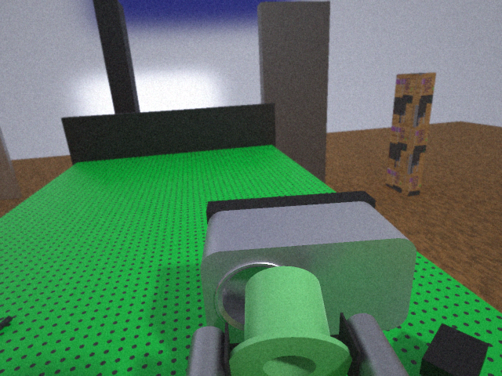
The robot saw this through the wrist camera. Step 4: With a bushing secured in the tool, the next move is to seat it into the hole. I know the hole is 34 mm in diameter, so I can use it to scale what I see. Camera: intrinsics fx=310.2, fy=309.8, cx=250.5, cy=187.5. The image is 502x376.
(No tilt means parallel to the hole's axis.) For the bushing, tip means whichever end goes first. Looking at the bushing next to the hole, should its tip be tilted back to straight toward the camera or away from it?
Its tip should be tilted back away from the camera.
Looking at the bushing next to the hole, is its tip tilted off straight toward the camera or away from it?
Its tip is tilted off toward the camera.
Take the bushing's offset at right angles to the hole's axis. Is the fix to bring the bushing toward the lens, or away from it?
Away from the lens, 10.2 mm.
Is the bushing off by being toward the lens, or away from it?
Toward the lens, 10.2 mm.
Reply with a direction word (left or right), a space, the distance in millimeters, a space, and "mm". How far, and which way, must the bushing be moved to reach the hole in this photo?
left 11.4 mm
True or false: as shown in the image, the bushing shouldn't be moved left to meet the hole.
False
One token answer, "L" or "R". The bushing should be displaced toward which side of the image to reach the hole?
L
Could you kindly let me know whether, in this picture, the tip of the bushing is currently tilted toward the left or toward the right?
The tip is tilted toward the right.
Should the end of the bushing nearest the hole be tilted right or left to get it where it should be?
left
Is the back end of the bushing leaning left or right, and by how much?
Left, 6.1°
